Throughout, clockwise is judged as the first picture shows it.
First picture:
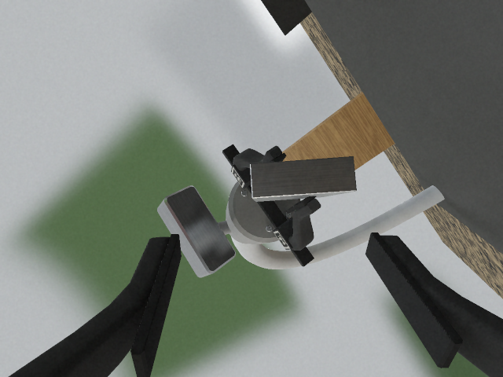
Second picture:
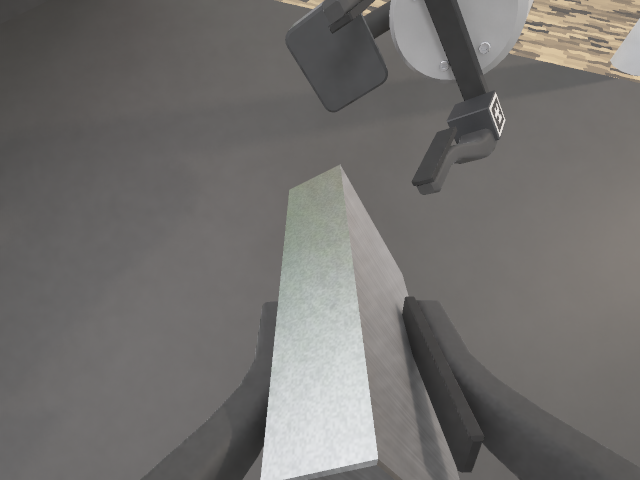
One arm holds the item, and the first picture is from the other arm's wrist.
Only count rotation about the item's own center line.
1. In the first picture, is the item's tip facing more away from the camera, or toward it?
toward
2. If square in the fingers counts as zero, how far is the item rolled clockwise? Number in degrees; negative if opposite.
31
